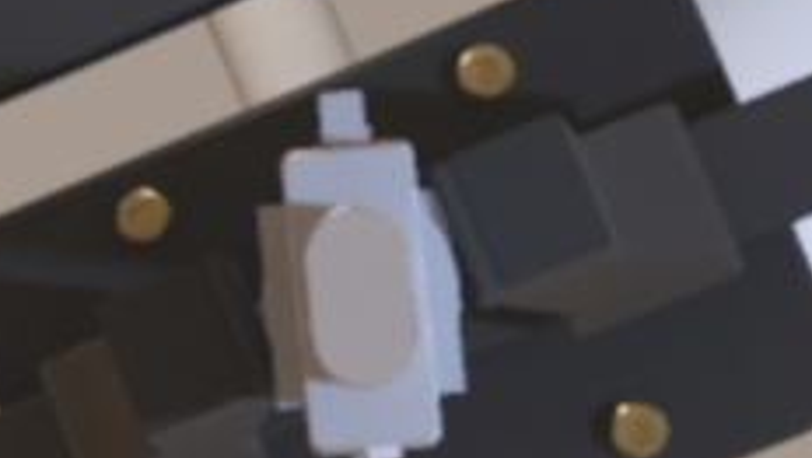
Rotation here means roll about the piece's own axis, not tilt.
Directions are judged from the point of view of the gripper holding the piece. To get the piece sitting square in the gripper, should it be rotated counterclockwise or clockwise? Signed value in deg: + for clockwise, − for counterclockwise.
16.9
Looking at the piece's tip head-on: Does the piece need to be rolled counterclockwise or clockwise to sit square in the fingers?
counterclockwise
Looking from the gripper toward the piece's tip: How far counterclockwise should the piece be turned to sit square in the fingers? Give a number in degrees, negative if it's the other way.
-16.9
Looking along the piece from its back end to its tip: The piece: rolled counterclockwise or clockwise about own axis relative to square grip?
counterclockwise
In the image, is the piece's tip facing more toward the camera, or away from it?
toward
